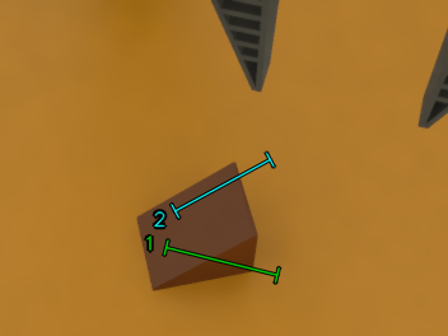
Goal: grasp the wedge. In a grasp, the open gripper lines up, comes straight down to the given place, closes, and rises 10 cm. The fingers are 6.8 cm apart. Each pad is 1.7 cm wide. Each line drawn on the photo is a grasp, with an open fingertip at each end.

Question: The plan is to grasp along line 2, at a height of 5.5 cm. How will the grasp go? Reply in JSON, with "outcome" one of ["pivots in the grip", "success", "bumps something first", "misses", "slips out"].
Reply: {"outcome": "misses"}
